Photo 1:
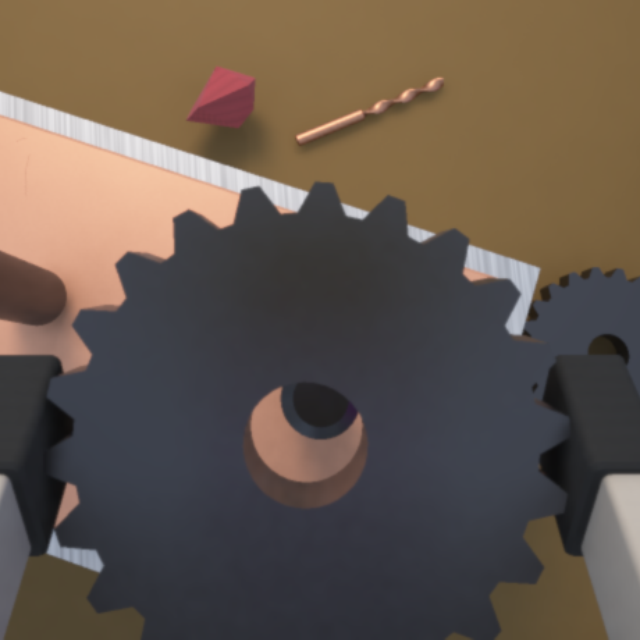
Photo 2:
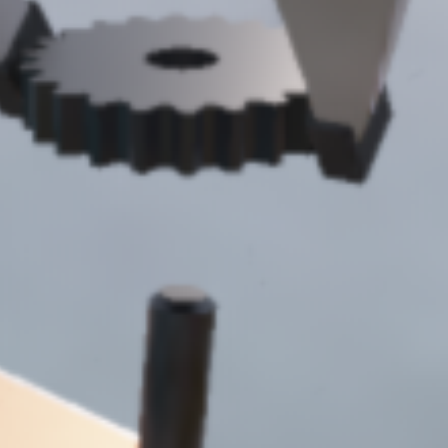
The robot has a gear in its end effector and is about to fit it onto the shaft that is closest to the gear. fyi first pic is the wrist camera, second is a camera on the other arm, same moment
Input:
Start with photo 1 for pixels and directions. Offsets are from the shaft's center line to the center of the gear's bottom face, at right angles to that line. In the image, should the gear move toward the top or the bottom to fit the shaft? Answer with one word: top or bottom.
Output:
top
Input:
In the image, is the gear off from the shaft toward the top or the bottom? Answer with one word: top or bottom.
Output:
bottom
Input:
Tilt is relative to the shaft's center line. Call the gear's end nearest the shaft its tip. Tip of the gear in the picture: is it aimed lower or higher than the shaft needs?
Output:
higher
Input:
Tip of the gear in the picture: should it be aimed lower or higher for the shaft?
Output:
lower
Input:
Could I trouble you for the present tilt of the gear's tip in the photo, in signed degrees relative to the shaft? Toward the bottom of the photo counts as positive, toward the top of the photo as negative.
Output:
-7.4°
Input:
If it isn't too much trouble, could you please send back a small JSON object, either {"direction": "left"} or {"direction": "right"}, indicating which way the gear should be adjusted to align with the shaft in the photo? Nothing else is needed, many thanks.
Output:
{"direction": "right"}
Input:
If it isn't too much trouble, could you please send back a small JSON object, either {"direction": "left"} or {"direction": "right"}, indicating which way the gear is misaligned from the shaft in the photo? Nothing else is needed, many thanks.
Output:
{"direction": "left"}
